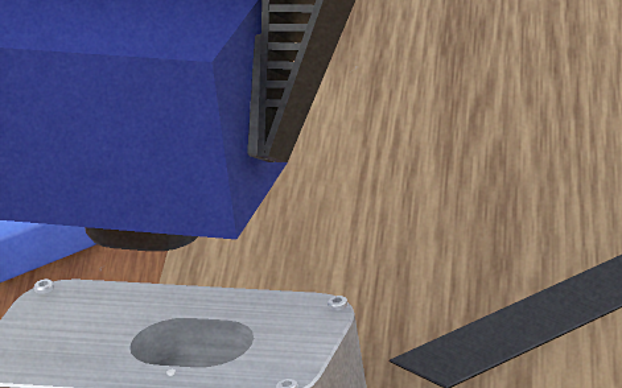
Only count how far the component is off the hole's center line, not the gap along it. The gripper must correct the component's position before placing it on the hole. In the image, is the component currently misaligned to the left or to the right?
To the left
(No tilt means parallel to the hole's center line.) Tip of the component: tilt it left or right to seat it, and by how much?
Right by 2°
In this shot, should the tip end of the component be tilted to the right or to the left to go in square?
It should be tilted to the right.
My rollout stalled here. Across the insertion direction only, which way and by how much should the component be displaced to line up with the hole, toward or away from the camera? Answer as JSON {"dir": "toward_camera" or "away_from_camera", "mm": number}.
{"dir": "toward_camera", "mm": 2.0}
